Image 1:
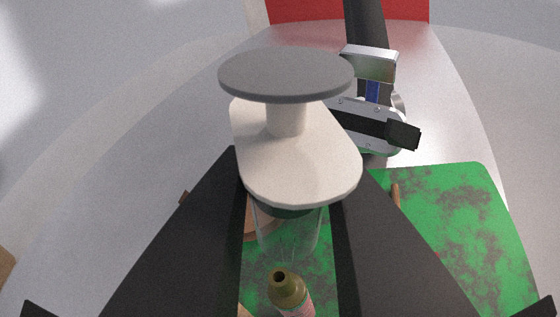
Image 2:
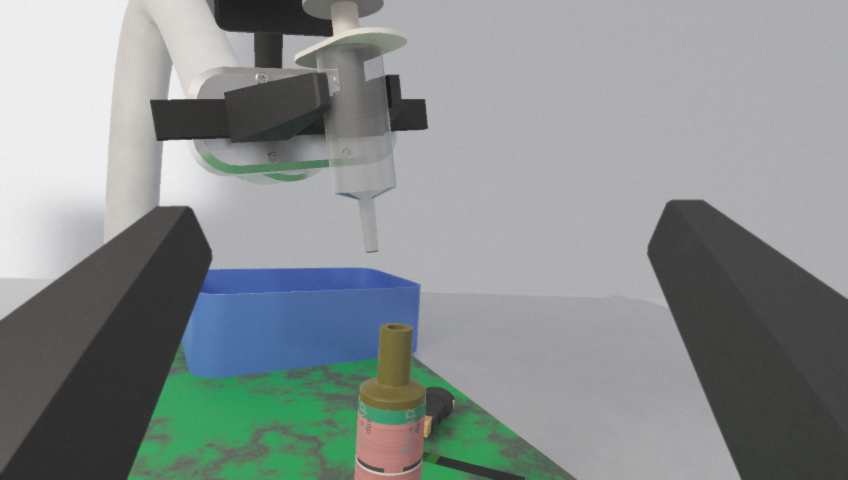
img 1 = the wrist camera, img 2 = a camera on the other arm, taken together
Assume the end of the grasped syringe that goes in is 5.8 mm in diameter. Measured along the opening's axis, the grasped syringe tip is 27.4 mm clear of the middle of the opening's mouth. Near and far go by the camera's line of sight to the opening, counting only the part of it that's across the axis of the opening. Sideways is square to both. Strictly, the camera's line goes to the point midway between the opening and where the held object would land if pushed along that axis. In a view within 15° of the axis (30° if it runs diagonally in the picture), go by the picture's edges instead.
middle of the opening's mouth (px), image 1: [278, 276]
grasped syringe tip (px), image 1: [287, 259]
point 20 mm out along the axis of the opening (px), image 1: [270, 261]
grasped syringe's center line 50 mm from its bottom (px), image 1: [287, 185]
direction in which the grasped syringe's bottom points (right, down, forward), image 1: [0.01, 0.73, 0.69]
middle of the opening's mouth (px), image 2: [396, 327]
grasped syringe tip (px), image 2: [372, 251]
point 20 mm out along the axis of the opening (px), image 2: [399, 273]
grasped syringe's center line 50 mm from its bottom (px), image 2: [355, 108]
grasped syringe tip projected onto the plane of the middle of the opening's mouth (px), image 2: [368, 326]
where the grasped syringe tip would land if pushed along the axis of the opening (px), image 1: [296, 281]

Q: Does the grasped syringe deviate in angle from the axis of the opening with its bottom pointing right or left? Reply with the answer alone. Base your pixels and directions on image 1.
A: left

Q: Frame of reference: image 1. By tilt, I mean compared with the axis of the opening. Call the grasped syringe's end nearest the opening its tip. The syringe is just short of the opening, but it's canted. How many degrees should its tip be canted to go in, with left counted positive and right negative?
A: -9°

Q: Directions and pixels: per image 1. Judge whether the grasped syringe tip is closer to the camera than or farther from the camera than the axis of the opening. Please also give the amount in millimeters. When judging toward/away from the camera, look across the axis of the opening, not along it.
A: closer, 7.2 mm

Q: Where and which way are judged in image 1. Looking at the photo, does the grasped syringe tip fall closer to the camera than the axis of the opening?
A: yes

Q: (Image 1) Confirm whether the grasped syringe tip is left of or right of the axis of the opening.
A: right

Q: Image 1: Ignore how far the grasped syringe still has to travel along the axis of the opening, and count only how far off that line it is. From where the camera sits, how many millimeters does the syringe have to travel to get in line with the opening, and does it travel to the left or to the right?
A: 7.6 mm, to the left

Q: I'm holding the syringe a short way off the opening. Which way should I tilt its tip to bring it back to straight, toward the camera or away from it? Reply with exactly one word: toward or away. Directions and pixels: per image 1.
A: toward

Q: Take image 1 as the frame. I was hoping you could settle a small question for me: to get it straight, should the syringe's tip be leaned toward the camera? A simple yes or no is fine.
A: Yes

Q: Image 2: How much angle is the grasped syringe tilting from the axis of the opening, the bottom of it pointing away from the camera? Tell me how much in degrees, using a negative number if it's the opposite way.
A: 4
